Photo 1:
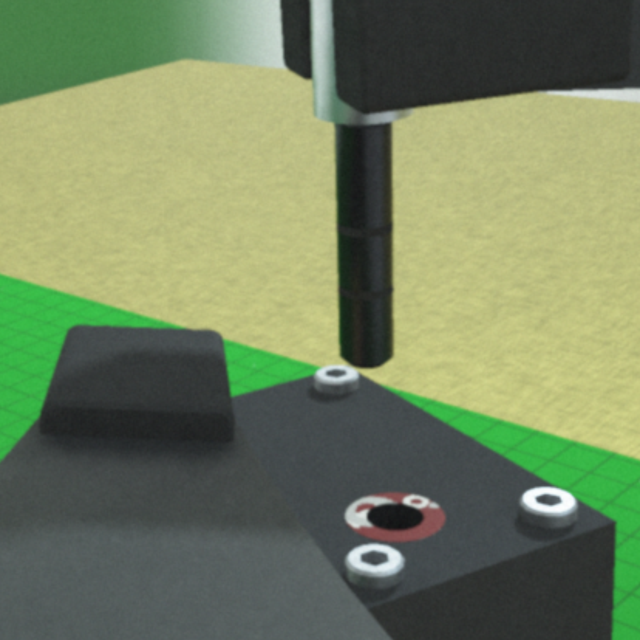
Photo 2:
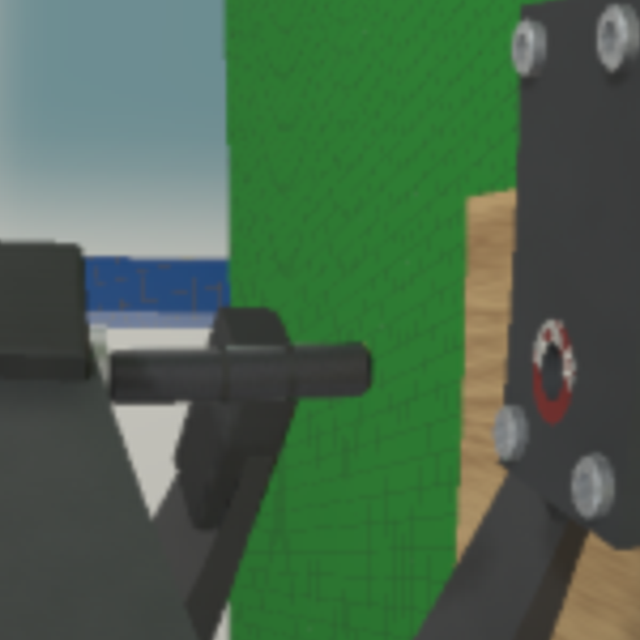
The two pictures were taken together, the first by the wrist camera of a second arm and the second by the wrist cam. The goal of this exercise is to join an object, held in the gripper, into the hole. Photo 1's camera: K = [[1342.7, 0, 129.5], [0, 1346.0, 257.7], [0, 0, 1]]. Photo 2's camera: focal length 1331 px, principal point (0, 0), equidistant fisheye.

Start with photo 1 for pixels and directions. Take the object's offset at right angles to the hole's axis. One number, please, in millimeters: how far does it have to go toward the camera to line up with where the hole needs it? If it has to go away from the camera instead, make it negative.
-1.6 mm

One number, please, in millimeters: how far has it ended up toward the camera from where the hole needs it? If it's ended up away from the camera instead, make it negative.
+1.6 mm

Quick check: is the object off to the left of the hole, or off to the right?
It's off to the left.

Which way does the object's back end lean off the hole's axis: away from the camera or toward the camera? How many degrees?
toward, 2°

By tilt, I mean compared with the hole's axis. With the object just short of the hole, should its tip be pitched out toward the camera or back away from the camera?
Out toward the camera
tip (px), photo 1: (366, 361)
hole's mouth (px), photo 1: (394, 516)
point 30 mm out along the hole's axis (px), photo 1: (389, 286)
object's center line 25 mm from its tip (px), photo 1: (363, 155)
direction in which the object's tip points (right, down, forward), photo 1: [0.07, 0.94, 0.35]
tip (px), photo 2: (368, 368)
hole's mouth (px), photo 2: (552, 371)
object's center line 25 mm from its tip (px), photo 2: (150, 376)
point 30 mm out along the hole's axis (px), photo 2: (301, 377)
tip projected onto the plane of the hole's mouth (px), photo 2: (541, 364)
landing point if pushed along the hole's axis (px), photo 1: (371, 523)
